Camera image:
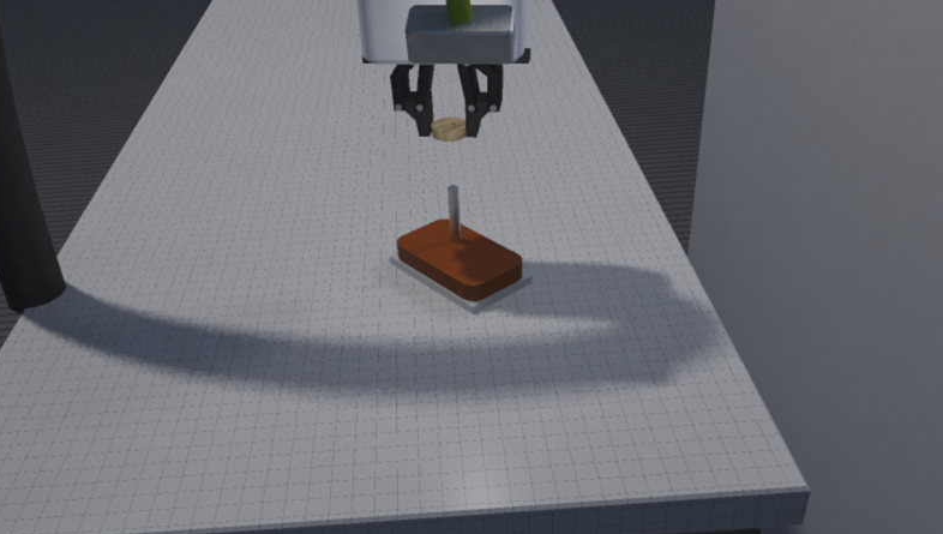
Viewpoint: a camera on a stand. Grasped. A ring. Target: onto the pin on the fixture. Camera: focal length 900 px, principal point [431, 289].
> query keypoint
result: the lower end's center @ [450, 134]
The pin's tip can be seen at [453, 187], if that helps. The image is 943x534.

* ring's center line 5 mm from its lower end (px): [449, 127]
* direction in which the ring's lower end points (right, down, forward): [0.06, 0.83, 0.55]
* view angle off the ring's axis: 66°
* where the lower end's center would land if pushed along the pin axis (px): [453, 187]
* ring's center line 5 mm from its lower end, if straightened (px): [449, 127]
